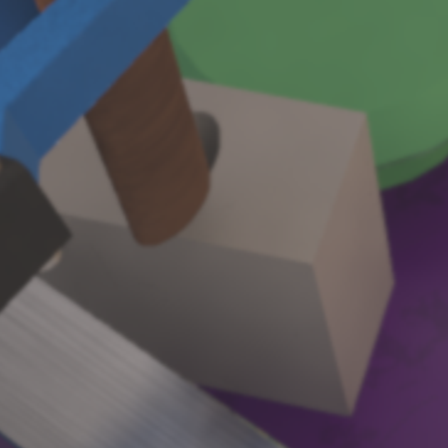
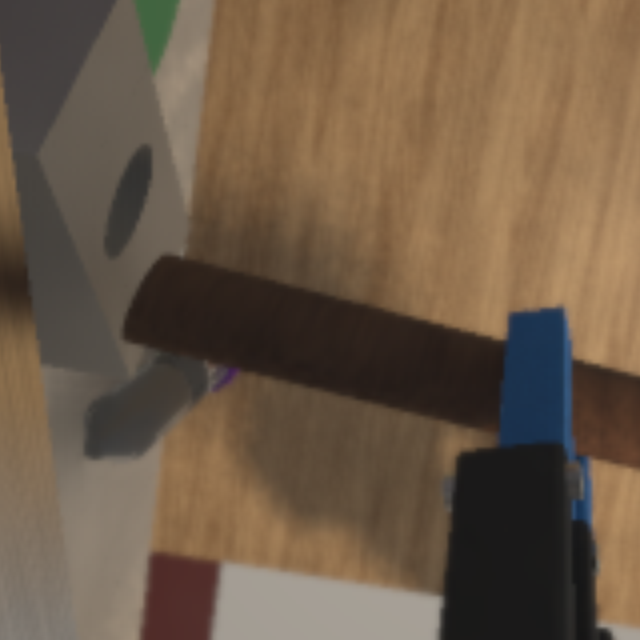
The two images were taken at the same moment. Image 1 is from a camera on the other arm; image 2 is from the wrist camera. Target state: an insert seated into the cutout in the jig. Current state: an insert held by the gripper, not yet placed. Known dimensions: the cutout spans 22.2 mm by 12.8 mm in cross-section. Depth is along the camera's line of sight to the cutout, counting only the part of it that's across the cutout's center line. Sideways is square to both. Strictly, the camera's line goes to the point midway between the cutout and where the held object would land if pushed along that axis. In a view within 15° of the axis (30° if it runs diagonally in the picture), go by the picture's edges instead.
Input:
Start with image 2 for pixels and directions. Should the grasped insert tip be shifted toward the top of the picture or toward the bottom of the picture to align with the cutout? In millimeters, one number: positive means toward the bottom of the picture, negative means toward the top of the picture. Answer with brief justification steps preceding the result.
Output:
Tip at (147, 296), cutout at (129, 200)
Gap along the axis ≈ 6.8 mm
Pushed straight in, it lands at (104, 288)
Its miss has a component of 91.1 px toward the bottom of the picture
Scale that way ≈ 6.16 px/mm
Offset = 91.1 / 6.16 = 14.8 mm
Final answer: -14.8
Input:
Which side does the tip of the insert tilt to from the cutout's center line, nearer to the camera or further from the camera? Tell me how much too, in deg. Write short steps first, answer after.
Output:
If it were straight, the insert would be seen about 72° from end-on
It's seen about 74° from end-on
Its tail end leans 74 - 72 = 2° further from the camera, so its tip points nearer to the camera
Final answer: Nearer, 2 degrees
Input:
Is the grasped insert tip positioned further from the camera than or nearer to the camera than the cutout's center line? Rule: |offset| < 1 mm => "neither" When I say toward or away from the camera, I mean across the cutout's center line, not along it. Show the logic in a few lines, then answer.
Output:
Image 2: tip at (147, 296), cutout at (129, 200)
Image 1: tip at (172, 204), cutout at (183, 156)
Let g be the gap along the axis, d the offset away from image 2's camera, and s the offset downward in image 2
s ≈ 14.8 mm
In image 2 it looks 4.9 mm out along the axis: 0.94 g + 0.33 d - 0.01 s = 4.9
In image 1 it looks -4.7 mm across the axis (right is positive): 1.0 d - 0.05 s = -4.7
Solving: g = 6.8 mm, d = -4.0 mm
Final answer: Nearer
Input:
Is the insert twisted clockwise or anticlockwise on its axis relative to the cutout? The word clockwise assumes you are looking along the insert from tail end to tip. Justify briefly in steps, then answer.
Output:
Across its tip, its midline runs from (147, 272) to (147, 318)
Matched to the cutout, that would run from (143, 279) to (151, 312)
So it's rolled about 17° clockwise
Final answer: Clockwise
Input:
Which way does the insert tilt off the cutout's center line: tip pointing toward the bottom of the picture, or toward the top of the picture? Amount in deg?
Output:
Up, 4 degrees
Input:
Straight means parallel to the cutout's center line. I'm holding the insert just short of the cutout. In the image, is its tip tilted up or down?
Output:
Up
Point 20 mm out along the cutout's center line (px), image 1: (160, 92)
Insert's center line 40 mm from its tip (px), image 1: (128, 79)
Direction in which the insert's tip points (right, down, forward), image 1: [-0.05, 0.45, 0.89]
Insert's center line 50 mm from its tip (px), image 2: (450, 373)
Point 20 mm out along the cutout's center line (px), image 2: (252, 222)
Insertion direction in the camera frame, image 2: [-0.98, -0.18, -0.07]
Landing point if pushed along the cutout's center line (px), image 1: (179, 224)
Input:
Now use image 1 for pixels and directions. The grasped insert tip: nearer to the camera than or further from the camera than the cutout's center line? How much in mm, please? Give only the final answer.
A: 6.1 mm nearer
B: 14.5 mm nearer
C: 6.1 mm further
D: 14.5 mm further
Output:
B
